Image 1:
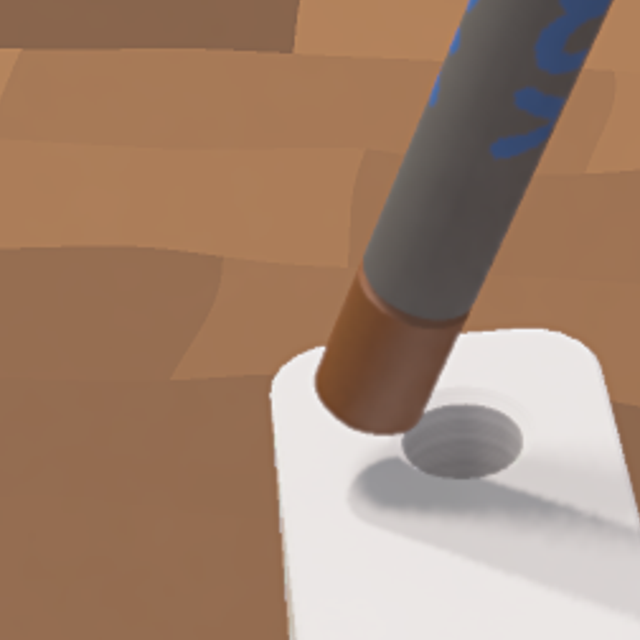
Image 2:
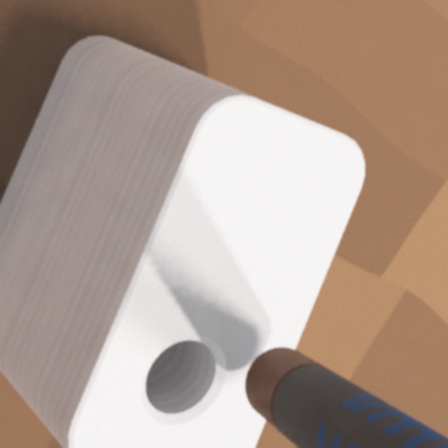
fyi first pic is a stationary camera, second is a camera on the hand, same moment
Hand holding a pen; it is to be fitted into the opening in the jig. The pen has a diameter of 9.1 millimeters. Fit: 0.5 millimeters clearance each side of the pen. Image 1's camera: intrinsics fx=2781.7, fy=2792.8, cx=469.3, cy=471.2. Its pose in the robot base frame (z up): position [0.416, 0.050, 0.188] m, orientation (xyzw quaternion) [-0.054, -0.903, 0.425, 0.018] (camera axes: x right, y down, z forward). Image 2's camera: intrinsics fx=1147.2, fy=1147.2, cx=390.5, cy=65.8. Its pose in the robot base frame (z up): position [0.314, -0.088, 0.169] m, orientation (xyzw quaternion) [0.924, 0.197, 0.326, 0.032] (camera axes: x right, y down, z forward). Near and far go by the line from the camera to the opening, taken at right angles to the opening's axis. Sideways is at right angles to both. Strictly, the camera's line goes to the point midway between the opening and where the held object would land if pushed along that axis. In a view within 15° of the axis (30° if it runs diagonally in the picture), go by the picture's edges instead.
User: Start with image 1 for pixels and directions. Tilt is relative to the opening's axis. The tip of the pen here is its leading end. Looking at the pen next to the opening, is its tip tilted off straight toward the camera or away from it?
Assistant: Its tip is tilted off away from the camera.
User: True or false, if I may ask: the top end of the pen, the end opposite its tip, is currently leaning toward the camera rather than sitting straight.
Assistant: True
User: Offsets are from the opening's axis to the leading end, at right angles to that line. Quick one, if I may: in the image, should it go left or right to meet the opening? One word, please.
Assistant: right
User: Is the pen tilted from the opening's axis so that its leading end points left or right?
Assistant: left
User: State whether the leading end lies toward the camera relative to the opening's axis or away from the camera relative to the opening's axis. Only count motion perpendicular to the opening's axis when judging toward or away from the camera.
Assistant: toward
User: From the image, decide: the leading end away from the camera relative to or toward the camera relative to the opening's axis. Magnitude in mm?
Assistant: 5 mm toward
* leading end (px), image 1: (365, 402)
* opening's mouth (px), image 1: (462, 431)
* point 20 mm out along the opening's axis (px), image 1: (458, 228)
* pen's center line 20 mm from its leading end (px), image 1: (446, 215)
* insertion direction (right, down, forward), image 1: [0.01, 0.77, 0.64]
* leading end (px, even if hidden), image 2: (277, 381)
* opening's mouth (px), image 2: (184, 380)
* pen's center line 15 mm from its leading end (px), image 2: (313, 407)
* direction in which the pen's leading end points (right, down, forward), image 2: [-0.37, 0.06, 0.93]
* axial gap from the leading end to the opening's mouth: 7 mm
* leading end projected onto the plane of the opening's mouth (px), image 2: (248, 358)
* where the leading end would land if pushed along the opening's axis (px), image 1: (368, 475)
